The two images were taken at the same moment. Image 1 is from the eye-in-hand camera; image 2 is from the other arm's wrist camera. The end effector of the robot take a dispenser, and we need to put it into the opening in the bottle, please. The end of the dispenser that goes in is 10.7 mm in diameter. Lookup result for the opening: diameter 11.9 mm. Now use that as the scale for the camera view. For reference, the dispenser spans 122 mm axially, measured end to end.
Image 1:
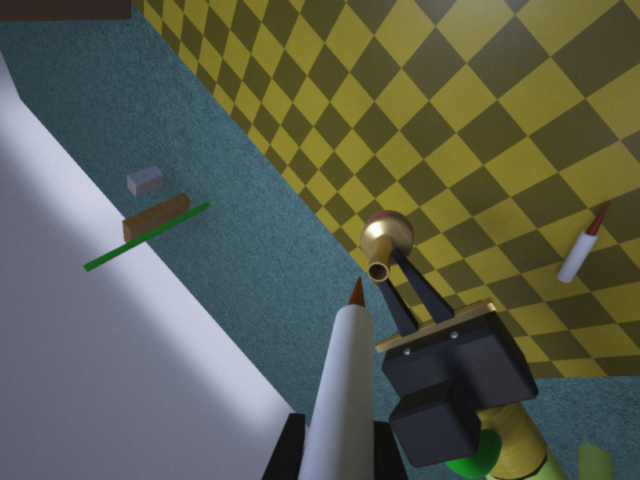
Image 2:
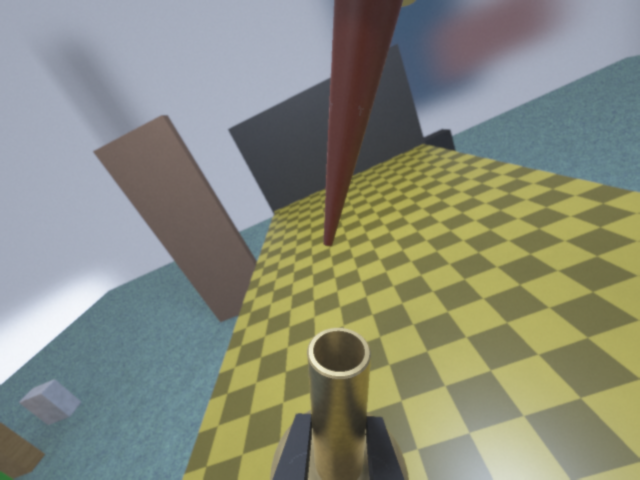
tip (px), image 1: (359, 278)
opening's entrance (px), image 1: (377, 272)
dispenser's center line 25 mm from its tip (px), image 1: (357, 299)
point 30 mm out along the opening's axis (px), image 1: (370, 297)
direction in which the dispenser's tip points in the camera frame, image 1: [0.18, -0.29, 0.94]
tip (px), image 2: (327, 244)
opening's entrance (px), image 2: (338, 349)
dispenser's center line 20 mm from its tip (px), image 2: (342, 153)
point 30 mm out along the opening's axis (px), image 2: (338, 230)
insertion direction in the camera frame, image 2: [0.03, 0.89, 0.45]
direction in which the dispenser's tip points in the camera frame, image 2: [-0.13, 0.88, 0.46]
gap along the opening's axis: 22.0 mm
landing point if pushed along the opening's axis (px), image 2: (329, 319)
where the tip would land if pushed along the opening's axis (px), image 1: (365, 262)
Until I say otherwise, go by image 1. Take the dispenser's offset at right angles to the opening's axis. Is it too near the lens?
Yes
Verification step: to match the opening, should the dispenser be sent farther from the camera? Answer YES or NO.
YES
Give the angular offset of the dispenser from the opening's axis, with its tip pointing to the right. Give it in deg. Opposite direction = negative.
-6
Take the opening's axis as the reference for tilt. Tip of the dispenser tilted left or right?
Left
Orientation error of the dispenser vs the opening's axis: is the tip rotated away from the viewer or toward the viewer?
away
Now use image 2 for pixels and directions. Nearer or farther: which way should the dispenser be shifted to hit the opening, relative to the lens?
Nearer
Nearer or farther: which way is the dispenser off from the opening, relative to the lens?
Farther
